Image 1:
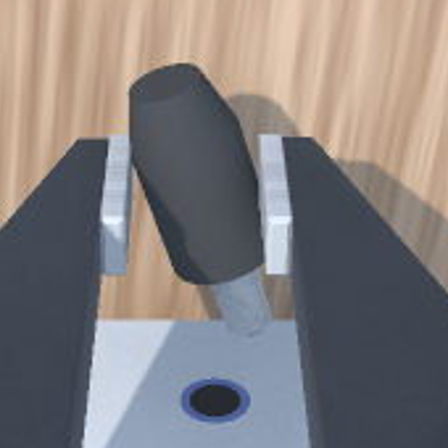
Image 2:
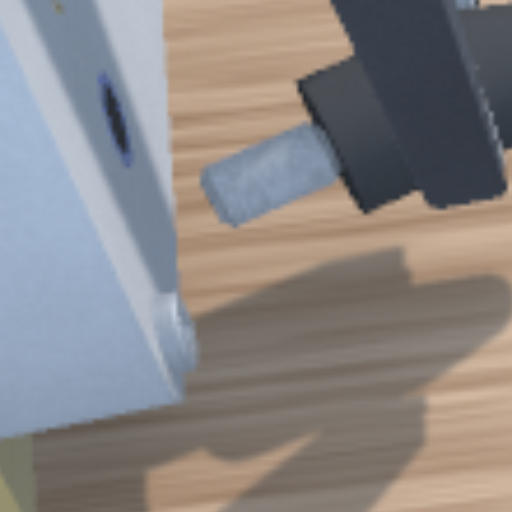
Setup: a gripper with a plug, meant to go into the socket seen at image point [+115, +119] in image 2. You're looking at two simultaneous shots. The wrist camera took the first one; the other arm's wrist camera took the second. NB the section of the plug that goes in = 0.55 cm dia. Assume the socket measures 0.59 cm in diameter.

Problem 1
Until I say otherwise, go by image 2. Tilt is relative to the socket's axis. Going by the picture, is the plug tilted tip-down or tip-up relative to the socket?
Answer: tip-down

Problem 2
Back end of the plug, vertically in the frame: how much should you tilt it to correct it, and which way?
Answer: 12°, down

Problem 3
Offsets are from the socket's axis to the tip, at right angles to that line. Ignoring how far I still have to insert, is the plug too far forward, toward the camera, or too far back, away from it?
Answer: It's too far back.

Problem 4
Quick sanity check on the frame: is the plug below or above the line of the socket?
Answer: Below

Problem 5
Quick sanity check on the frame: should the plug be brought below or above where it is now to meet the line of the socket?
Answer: Above

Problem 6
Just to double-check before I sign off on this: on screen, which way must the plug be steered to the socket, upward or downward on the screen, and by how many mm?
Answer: Upward, 8.1 mm

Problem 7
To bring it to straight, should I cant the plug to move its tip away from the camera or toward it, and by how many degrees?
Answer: Tip away from the camera, 12°

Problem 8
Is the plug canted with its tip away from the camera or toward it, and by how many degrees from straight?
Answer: Tip toward the camera, 12°

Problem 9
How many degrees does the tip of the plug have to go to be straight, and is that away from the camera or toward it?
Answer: 12°, away from the camera
